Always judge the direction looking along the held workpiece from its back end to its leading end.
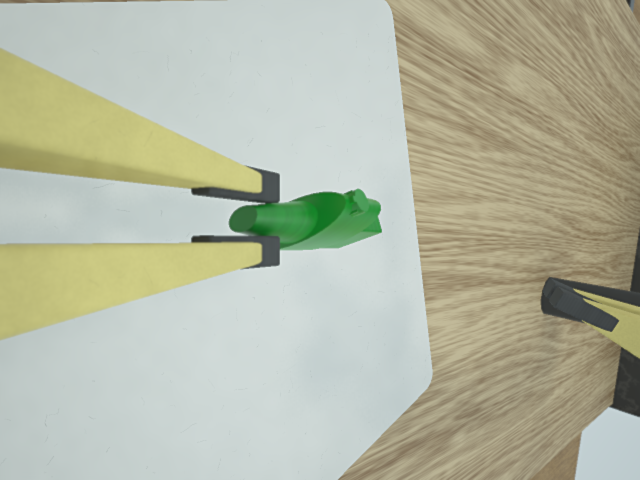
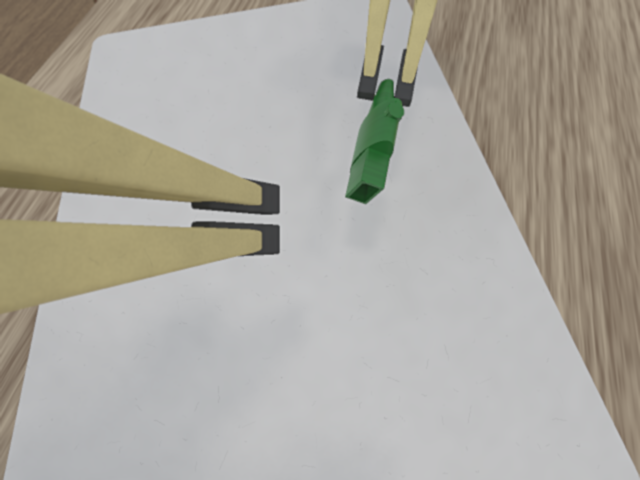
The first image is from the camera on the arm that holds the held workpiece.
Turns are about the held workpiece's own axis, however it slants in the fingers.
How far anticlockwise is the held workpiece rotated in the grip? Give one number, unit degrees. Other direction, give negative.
+18

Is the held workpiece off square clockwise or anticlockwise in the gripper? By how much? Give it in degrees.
anticlockwise, 18°
